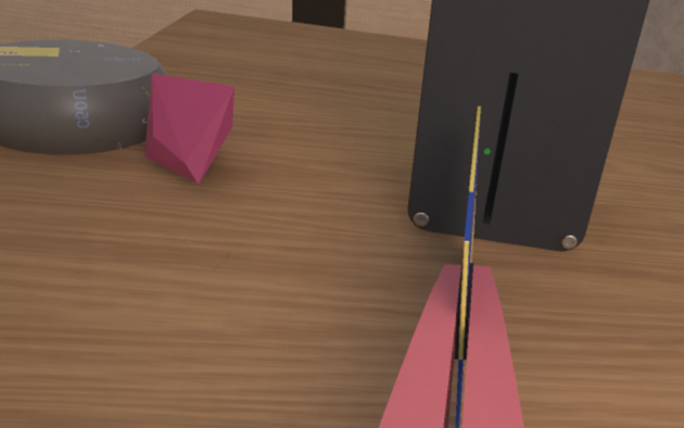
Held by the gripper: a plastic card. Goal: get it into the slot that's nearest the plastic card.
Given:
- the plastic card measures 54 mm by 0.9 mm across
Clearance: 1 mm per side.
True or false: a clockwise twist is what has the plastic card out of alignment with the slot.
False
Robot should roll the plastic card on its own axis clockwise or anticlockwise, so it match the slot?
clockwise
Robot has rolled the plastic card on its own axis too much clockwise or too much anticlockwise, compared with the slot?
anticlockwise
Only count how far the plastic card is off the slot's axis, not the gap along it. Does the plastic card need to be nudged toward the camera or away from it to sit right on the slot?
Toward it
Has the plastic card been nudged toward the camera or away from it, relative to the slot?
Away from it
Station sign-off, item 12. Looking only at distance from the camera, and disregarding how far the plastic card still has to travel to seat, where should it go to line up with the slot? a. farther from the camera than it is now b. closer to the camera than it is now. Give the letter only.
b
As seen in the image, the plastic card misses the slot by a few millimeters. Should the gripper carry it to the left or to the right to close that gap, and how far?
To the right, 7.7 mm
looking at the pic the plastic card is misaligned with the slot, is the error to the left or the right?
to the left
